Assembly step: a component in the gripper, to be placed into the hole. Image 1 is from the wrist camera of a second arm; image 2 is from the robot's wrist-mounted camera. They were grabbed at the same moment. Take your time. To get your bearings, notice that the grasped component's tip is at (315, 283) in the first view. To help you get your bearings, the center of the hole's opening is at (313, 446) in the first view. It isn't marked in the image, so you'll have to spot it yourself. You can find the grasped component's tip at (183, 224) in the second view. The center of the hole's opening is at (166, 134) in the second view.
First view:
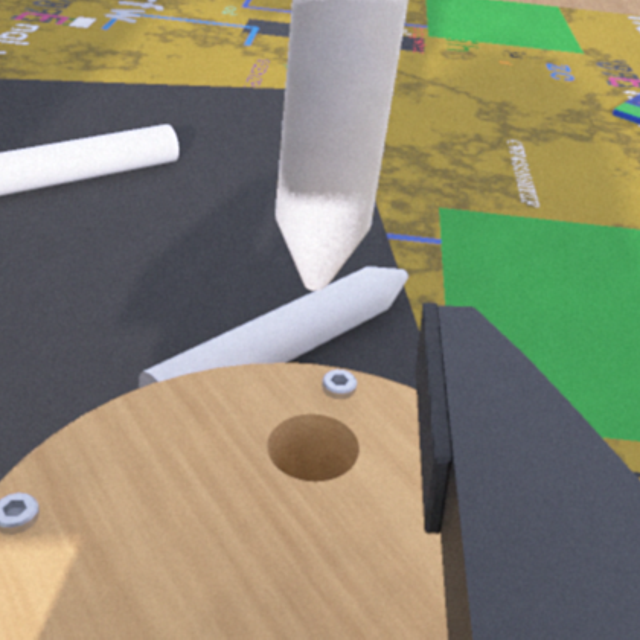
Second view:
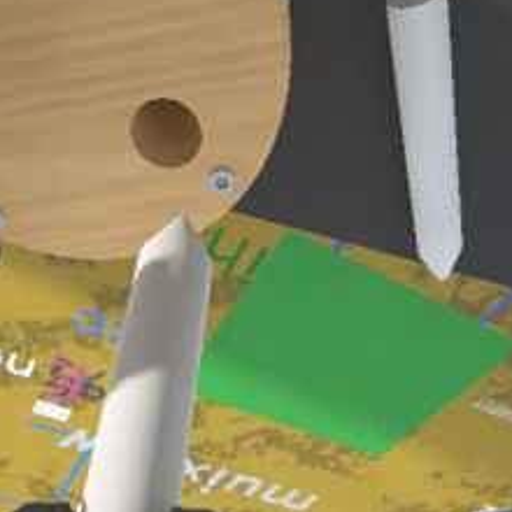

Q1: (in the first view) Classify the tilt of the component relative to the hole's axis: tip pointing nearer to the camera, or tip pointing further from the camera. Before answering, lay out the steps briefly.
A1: If it were straight, the component would be seen about 56° from end-on
It's seen about 51° from end-on
Its back end leans 56 - 51 = 5° nearer to the camera, so its tip points further from the camera
Answer: Further

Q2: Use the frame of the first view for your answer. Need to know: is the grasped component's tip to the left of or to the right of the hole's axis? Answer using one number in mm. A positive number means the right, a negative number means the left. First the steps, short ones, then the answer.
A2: Tip at (315, 283), hole at (313, 446)
Gap along the axis ≈ 32.9 mm
Pushed straight in, it lands at (304, 426)
Its miss has a component of 11.1 px to the left
Scale that way ≈ 5.38 px/mm
Offset = 11.1 / 5.38 = 2.1 mm
Answer: -2.1

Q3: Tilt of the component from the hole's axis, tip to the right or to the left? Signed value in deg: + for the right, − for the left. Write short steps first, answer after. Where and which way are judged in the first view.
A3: Tip at (315, 283)
30 mm back along its center line: (335, 121)
If it were straight, that would be at (329, 114)
The difference has a component of 6.8 px to the right
At about 6.92 px/mm, that's 6.8 / 6.92 = 1.0 mm
Its back end leans asin(1.0 / 30) = 2° that way, so its tip points to the left
Answer: -2

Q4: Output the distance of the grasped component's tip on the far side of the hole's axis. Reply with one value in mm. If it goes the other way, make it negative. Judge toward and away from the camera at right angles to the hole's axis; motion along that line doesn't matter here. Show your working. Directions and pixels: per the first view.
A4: The first view: tip at (315, 283), hole at (313, 446)
The second view: tip at (183, 224), hole at (166, 134)
Let g be the gap along the axis, d the offset away from the first view's camera, and s the offset to the right in the first view
s ≈ -2.1 mm
In the first view it looks 26.4 mm out along the axis: 0.7 g + 0.72 d + 0.01 s = 26.4
In the second view it looks 5.2 mm across the axis (right is positive): 0.96 d - 0.27 s = 5.2
Solving: g = 32.8 mm, d = 4.8 mm
Answer: 4.8
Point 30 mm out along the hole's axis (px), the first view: (325, 315)
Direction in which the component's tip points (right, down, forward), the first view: [-0.13, 0.78, 0.61]
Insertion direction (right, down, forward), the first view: [-0.09, 0.83, 0.55]
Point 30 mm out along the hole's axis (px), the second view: (159, 214)
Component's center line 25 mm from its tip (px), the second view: (168, 306)
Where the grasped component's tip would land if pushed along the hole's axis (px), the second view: (188, 136)
